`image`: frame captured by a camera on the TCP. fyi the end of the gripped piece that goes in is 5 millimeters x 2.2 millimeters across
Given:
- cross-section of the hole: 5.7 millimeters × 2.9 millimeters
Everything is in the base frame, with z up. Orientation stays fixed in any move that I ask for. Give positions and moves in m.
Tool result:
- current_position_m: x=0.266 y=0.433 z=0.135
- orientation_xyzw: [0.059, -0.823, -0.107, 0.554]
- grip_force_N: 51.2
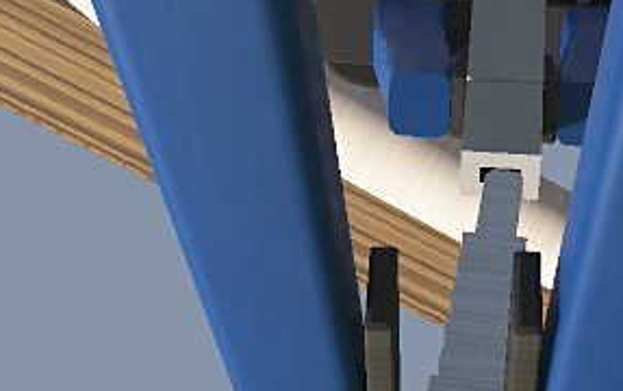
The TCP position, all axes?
x=0.266 y=0.433 z=0.135
